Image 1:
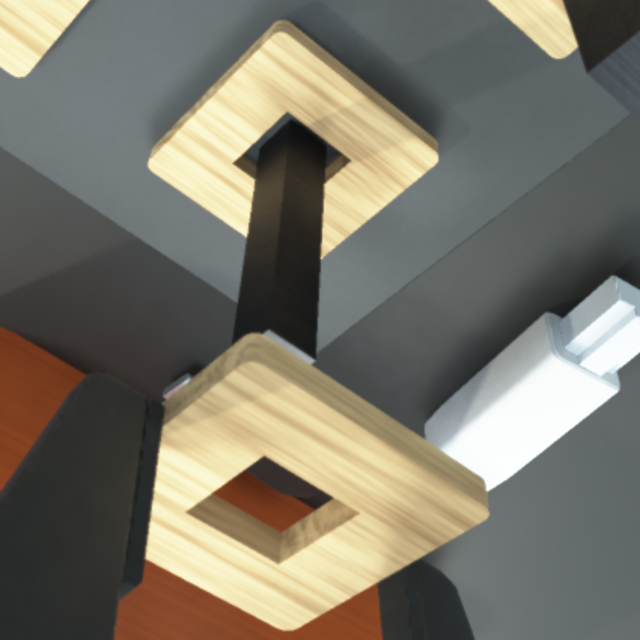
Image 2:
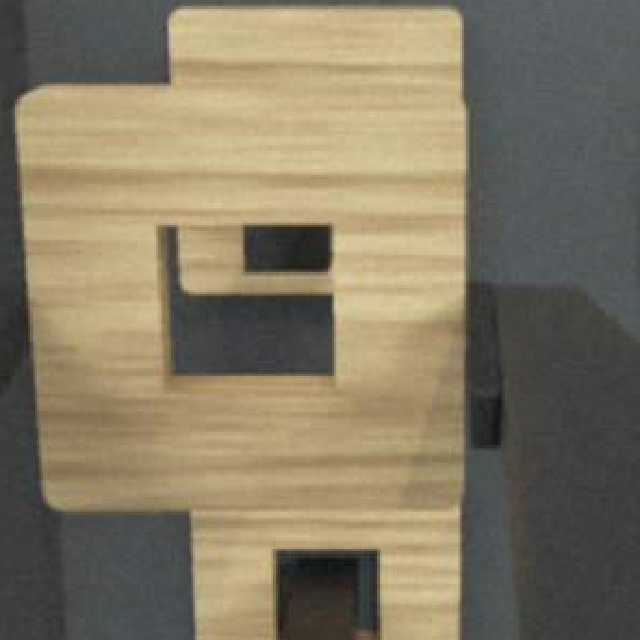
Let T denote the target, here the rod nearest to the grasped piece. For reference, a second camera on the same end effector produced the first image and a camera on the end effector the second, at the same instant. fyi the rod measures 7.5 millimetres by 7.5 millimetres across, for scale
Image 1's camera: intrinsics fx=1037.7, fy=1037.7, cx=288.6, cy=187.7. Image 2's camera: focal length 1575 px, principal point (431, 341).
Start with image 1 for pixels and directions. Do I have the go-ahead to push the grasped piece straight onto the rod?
Yes. It's lined up and straight, so slide it straight on.
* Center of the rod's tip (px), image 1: (272, 360)
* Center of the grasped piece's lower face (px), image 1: (274, 480)
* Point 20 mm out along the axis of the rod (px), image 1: (259, 497)
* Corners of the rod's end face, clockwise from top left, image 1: (229, 361), (268, 329), (315, 360), (275, 390)
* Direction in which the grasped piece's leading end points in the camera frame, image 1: [0.06, -0.60, 0.80]
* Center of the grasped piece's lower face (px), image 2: (253, 296)
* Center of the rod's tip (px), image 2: (285, 232)
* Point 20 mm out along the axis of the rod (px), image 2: (261, 287)
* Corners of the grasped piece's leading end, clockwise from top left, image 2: (27, 84), (465, 84), (462, 492), (56, 492)
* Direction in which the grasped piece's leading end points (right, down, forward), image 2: [0.00, -0.28, 0.96]
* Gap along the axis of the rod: 18.0 mm
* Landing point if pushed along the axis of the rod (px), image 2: (275, 246)
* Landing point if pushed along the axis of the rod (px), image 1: (284, 359)
